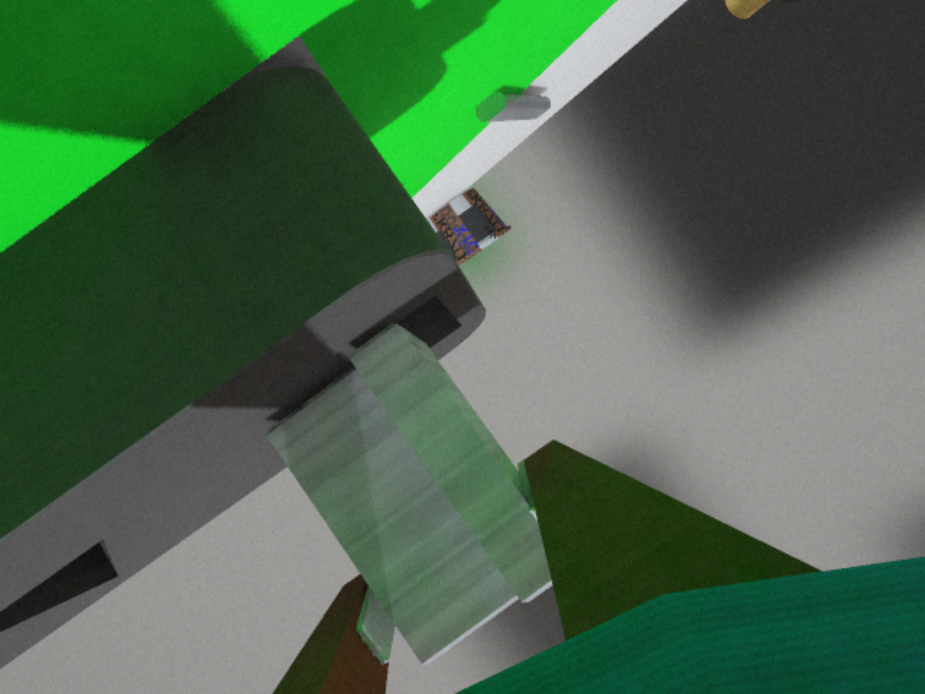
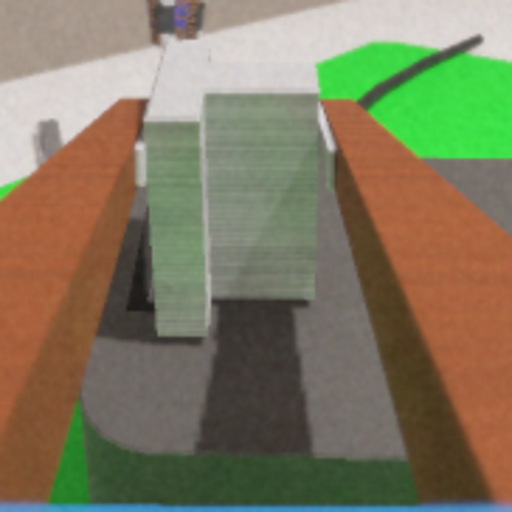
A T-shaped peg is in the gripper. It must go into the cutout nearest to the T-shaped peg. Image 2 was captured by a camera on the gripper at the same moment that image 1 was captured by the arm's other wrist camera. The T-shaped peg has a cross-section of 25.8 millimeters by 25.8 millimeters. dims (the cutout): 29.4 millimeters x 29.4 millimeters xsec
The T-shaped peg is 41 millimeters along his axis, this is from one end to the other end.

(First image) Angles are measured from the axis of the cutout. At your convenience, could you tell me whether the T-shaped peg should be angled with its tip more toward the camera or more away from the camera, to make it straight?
Away
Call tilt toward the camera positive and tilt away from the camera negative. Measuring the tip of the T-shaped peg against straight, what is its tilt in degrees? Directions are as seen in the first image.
+2°
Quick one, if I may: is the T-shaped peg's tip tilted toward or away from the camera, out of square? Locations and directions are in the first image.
Toward
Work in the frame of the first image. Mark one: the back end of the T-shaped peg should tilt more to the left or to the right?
left
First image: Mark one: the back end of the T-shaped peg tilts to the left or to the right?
right
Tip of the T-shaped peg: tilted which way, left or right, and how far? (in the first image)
2° to the left
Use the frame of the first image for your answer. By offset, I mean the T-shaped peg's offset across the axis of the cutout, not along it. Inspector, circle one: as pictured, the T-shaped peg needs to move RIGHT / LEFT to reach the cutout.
Right
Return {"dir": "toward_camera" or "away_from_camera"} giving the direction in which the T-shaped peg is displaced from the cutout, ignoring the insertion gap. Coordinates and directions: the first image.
{"dir": "toward_camera"}
